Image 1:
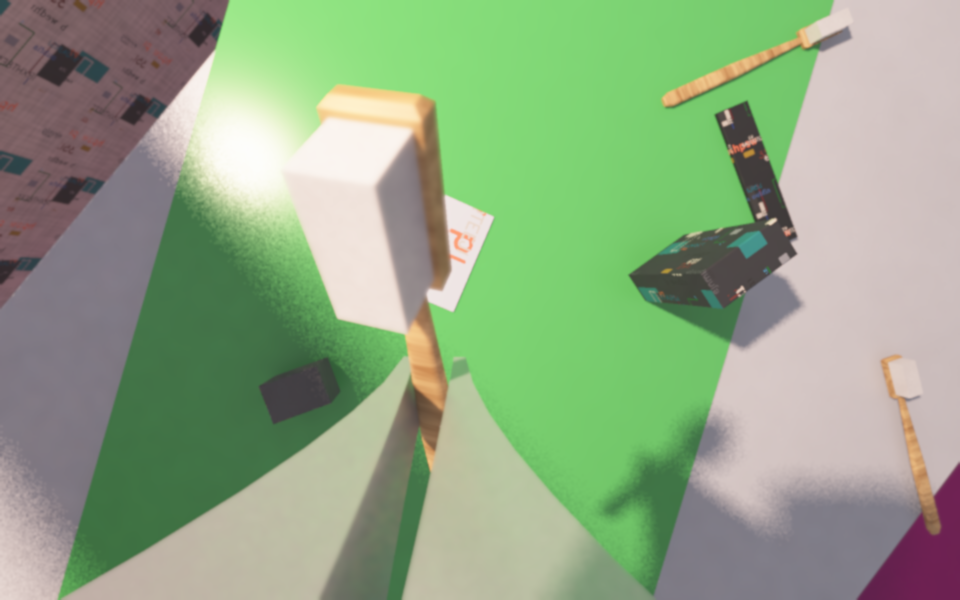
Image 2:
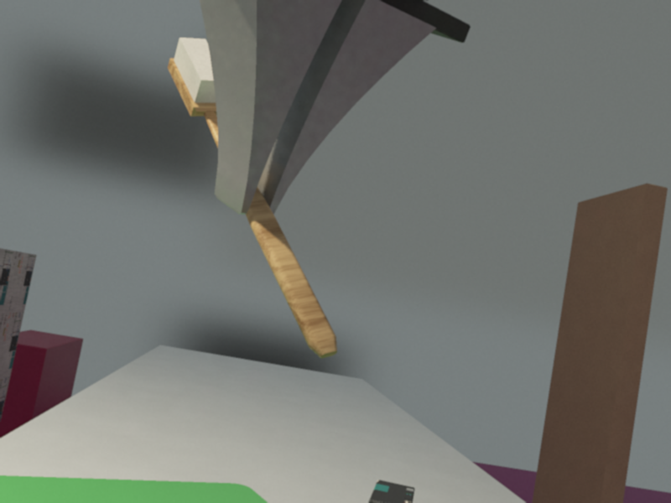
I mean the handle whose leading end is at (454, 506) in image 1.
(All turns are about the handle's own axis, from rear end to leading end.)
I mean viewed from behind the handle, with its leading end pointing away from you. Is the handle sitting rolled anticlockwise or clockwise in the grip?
Clockwise
